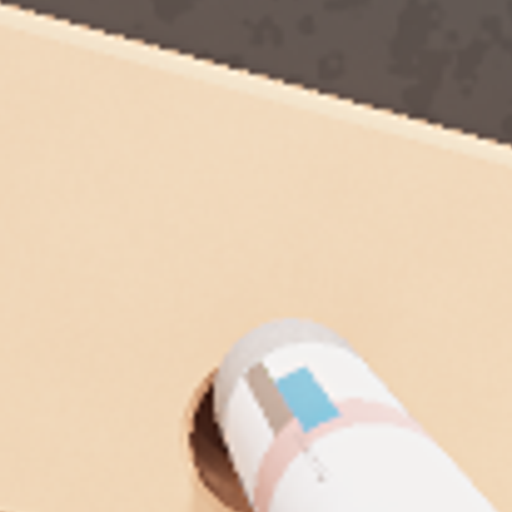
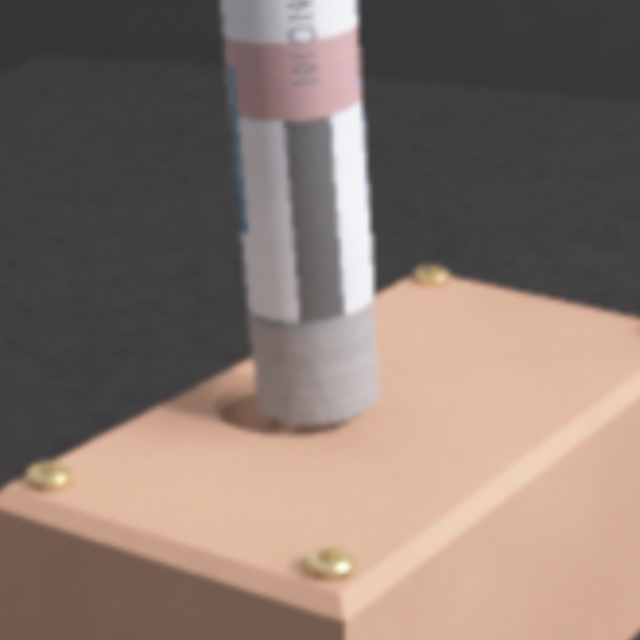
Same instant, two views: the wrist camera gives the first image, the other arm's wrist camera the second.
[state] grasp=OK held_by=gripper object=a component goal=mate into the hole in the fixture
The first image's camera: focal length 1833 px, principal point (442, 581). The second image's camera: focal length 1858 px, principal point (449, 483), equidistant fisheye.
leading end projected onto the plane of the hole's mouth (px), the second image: (318, 417)
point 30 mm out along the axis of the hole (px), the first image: (289, 496)
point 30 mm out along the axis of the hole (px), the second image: (288, 180)
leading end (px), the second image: (318, 404)
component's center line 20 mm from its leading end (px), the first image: (318, 439)
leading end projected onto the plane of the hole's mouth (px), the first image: (289, 392)
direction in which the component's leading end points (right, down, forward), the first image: [-0.20, -0.30, 0.93]
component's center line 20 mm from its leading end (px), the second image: (306, 255)
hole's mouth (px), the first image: (272, 441)
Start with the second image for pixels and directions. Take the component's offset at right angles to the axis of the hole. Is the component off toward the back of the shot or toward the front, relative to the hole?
Toward the front
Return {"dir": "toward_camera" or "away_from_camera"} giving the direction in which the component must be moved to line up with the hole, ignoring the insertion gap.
{"dir": "away_from_camera"}
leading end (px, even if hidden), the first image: (290, 394)
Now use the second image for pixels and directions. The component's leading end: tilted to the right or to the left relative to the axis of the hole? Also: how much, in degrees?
5 degrees right
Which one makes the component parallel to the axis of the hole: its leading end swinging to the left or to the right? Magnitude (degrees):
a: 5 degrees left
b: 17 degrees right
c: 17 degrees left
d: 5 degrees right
a
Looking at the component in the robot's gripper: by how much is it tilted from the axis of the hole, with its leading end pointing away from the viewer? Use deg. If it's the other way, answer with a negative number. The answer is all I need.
2
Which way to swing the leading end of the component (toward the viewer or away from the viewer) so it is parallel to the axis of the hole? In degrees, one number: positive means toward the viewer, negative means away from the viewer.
2
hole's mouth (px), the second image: (285, 407)
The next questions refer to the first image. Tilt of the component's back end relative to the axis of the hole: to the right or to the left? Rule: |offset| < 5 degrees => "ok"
ok
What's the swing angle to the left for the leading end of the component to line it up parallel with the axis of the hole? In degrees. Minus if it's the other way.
-4
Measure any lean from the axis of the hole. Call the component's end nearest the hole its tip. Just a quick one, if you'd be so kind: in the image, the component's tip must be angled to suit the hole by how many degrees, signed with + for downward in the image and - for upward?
+4°
